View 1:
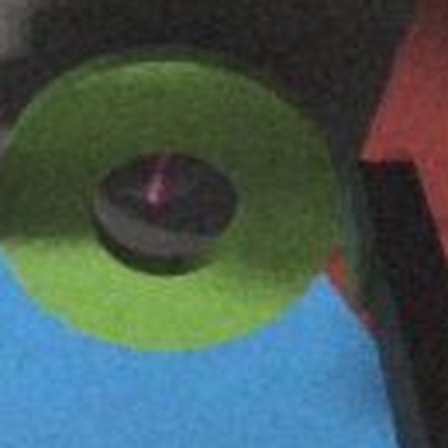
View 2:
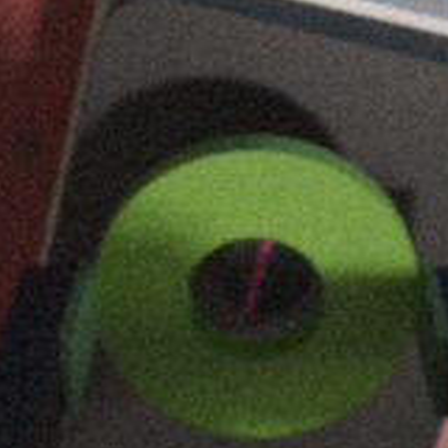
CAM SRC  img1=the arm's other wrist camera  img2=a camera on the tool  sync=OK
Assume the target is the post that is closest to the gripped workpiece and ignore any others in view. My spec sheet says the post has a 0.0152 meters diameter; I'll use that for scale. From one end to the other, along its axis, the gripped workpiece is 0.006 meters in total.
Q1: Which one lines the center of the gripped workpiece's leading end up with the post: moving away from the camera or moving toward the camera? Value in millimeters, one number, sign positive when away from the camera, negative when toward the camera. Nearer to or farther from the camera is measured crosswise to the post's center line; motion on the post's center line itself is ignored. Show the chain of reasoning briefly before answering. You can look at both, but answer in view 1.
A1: View 1: leading end at (166, 196), post at (155, 158)
View 2: leading end at (255, 279), post at (265, 274)
Let g be the gap along the axis, d the offset away from view 1's camera, and s the offset to the right in view 1
s ≈ 1.6 mm
In view 1 it looks 5.5 mm out along the axis: 0.51 g + 0.86 d - 0.01 s = 5.5
In view 2 it looks 0.8 mm out along the axis: 0.53 g - 0.85 d - 0.02 s = 0.8
Solving: g = 6.1 mm, d = 2.8 mm
=> -2.8
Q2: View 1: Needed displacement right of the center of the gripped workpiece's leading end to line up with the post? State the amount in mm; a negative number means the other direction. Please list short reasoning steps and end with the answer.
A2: Leading end at (166, 196), post at (155, 158)
Gap along the axis ≈ 6.0 mm
Pushed straight on, it lands at (166, 174)
Its miss has a component of 10.8 px right
Scale that way ≈ 6.71 px/mm
Offset = 10.8 / 6.71 = 1.6 mm
=> -1.6
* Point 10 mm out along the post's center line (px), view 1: (155, 194)
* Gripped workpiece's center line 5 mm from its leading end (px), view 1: (166, 214)
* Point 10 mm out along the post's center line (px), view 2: (265, 310)
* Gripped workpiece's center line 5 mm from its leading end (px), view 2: (255, 297)
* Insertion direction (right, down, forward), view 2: [0.02, -0.29, 0.96]
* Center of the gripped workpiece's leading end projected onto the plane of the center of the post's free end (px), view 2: (255, 258)
